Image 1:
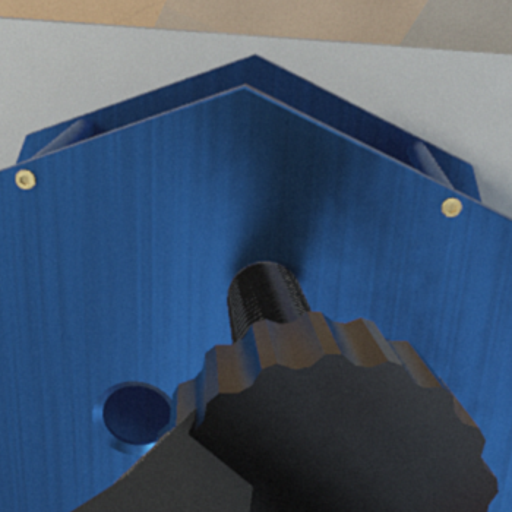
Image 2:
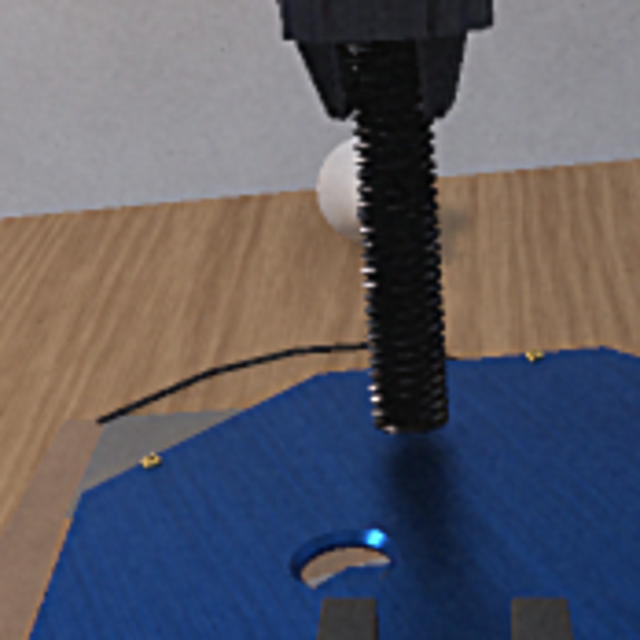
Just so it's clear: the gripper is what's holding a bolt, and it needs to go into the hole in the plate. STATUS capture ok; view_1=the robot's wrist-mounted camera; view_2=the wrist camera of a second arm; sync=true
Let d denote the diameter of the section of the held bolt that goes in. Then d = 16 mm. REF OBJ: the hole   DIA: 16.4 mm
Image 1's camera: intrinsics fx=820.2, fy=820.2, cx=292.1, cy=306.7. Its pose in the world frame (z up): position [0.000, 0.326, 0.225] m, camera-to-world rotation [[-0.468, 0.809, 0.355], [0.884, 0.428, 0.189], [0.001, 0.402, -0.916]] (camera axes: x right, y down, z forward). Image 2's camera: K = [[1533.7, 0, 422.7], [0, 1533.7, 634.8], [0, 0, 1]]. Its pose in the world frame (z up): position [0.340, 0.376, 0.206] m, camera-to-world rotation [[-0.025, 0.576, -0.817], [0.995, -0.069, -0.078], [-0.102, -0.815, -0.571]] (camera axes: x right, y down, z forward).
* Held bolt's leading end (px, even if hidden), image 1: (263, 295)
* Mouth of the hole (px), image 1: (136, 419)
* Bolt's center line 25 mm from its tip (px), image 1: (274, 333)
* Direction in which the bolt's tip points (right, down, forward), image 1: [-0.11, -0.29, 0.95]
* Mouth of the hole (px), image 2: (344, 558)
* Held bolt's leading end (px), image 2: (411, 423)
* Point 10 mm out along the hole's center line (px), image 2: (336, 511)
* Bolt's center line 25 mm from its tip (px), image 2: (404, 300)
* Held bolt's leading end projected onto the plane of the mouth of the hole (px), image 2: (413, 441)
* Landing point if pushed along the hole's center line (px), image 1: (264, 288)
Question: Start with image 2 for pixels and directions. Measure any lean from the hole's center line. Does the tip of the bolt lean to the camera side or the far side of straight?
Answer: It leans to the camera side, by 8.7°.
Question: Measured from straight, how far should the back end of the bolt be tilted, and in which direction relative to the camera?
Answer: 8.7°, toward the camera
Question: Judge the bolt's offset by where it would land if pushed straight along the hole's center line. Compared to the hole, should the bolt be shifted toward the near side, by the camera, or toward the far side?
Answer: Toward the near side, 41.5 mm.
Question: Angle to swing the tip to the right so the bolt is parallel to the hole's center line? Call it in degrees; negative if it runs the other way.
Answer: 3.5
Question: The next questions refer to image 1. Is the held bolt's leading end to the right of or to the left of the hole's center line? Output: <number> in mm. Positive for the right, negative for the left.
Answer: 21.3
